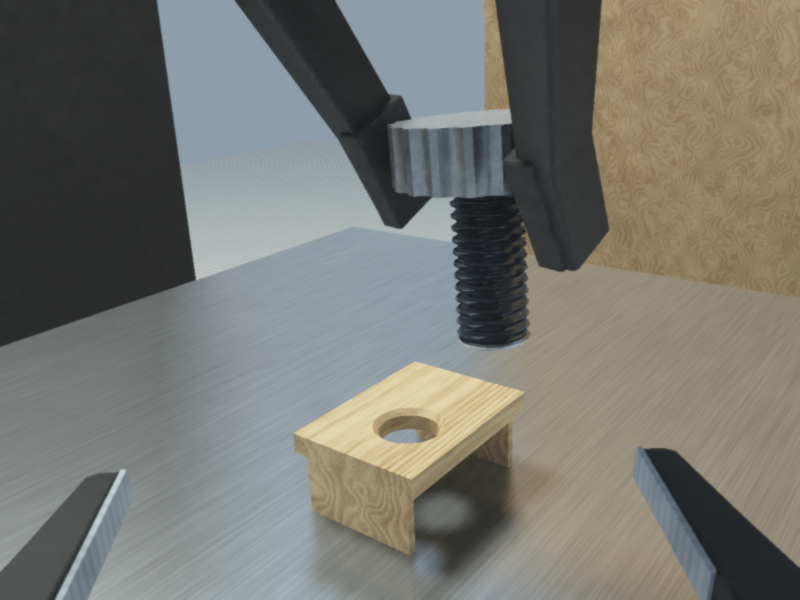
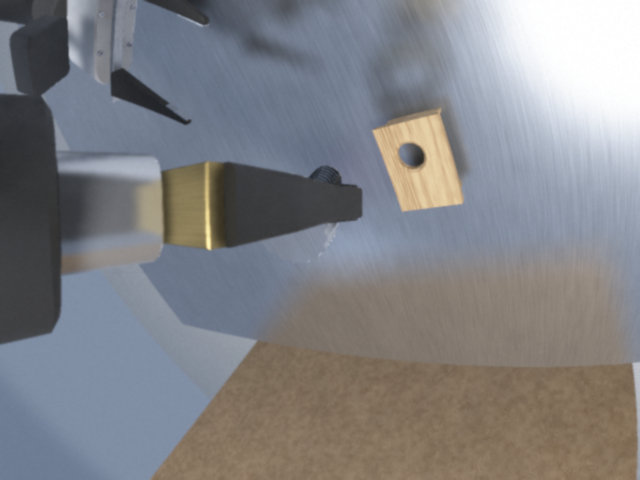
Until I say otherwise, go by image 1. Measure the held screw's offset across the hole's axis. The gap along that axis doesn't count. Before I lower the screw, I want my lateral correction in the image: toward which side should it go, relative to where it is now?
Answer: The left.

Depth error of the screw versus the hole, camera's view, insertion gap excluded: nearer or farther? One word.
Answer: nearer

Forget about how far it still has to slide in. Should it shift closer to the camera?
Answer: No

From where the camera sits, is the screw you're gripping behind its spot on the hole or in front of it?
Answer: In front

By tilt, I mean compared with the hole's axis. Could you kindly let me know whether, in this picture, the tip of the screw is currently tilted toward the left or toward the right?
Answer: The tip is tilted toward the right.

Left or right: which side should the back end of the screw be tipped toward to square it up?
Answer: Right

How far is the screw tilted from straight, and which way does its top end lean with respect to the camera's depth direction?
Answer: 2 degrees, top end away from the camera
